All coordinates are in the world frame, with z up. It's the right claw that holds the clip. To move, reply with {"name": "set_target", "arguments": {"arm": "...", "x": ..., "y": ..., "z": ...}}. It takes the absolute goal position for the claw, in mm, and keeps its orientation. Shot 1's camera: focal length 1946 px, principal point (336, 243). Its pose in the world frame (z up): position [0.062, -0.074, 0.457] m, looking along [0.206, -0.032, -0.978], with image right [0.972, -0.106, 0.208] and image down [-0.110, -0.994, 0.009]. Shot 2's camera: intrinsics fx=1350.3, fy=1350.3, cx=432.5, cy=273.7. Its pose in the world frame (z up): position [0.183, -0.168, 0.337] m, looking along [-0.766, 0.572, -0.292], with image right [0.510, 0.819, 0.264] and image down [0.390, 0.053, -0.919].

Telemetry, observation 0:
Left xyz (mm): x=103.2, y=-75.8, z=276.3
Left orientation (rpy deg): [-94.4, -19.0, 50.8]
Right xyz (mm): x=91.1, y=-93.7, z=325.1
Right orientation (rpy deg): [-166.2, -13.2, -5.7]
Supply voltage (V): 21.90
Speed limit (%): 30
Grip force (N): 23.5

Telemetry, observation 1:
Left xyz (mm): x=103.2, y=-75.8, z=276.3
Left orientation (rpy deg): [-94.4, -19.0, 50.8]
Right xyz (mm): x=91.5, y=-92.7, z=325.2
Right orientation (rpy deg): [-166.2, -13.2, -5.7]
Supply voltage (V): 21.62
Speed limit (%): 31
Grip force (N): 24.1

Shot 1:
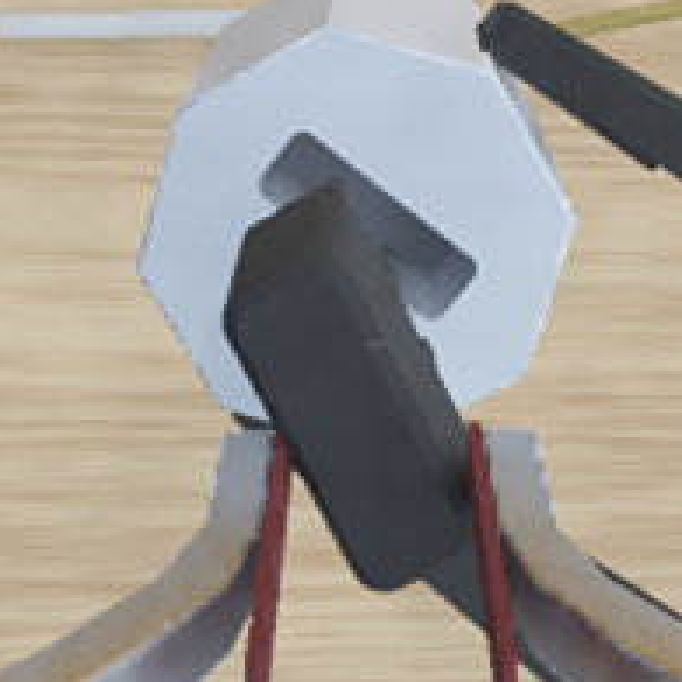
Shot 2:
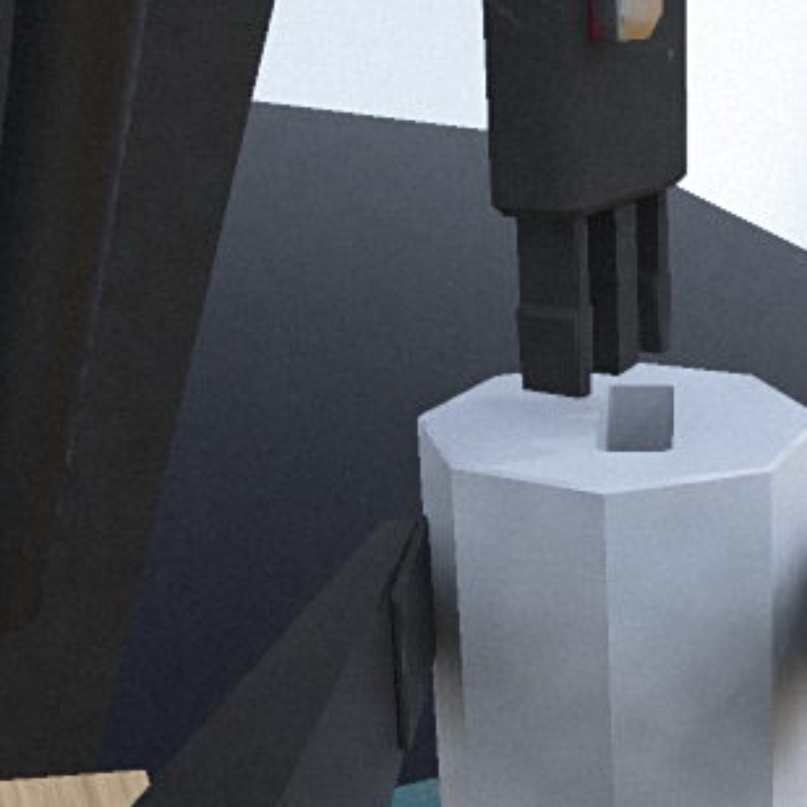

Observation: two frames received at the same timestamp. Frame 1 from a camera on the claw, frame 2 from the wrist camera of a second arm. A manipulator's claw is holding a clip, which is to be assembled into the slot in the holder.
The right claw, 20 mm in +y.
{"name": "set_target", "arguments": {"arm": "right", "x": 91.5, "y": -72.7, "z": 325.2}}

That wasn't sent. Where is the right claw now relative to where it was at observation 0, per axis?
x=0.4, y=1.0, z=0.1

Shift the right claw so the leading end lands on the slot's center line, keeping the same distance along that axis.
{"name": "set_target", "arguments": {"arm": "right", "x": 92.5, "y": -89.4, "z": 326.2}}
